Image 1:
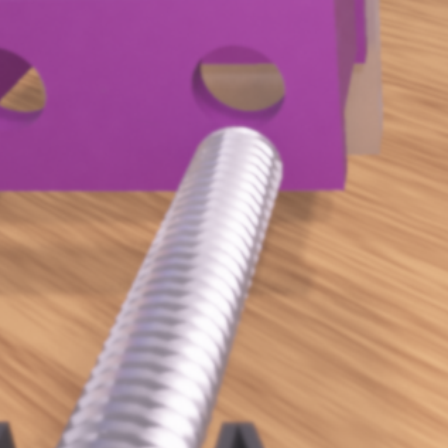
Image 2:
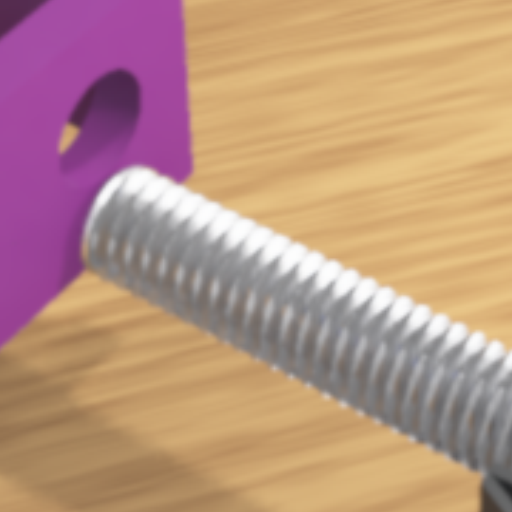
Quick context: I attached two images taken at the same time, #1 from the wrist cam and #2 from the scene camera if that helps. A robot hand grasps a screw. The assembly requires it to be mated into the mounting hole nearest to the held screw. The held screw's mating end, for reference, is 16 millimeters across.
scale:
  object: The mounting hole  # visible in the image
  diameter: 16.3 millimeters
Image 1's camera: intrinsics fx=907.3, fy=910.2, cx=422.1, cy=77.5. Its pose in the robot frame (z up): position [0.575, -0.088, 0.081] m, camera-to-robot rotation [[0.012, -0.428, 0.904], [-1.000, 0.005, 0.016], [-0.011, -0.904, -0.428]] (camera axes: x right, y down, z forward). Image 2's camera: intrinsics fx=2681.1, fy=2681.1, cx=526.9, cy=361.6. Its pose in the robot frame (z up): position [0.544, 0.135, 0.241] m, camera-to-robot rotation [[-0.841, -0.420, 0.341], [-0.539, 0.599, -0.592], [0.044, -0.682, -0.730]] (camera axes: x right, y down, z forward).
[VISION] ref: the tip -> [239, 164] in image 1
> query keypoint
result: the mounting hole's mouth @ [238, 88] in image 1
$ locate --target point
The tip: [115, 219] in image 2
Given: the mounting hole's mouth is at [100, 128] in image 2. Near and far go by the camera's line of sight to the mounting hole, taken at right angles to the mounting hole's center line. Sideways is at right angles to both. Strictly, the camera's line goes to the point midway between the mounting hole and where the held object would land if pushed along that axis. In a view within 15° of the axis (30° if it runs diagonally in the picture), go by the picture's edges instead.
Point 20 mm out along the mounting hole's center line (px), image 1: [212, 145]
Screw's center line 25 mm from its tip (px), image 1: [207, 247]
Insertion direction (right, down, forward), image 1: [0.01, -0.43, 0.90]
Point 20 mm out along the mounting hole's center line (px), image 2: [228, 192]
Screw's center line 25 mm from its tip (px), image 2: [271, 298]
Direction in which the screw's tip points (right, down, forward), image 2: [-0.84, -0.42, 0.34]
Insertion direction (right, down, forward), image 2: [-0.84, -0.42, 0.34]
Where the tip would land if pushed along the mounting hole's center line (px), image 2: [104, 213]
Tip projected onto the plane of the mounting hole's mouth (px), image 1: [241, 159]
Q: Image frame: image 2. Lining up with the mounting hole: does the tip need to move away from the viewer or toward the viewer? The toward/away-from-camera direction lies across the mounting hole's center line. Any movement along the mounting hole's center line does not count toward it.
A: Toward
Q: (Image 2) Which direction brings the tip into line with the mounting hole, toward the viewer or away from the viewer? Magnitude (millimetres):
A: 10.5 mm toward
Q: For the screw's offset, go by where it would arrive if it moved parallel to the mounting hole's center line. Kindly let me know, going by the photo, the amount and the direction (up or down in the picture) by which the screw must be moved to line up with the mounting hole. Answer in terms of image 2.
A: Up, 9.5 mm
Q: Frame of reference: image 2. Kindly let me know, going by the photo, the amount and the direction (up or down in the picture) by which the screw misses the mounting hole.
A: Down, 9.5 mm
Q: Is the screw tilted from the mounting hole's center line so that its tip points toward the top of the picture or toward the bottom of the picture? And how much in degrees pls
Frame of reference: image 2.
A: 0.0°
